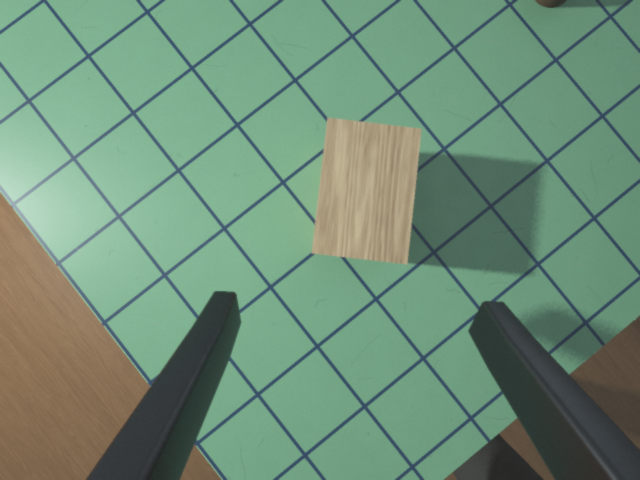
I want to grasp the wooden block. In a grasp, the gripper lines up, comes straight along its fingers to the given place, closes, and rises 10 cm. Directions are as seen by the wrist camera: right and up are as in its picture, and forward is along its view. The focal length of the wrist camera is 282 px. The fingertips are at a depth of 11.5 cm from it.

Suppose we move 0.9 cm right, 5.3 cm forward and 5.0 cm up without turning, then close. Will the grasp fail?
No.

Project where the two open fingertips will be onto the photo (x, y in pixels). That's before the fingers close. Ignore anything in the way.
(279, 203) and (440, 209)

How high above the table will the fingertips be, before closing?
3.3 cm
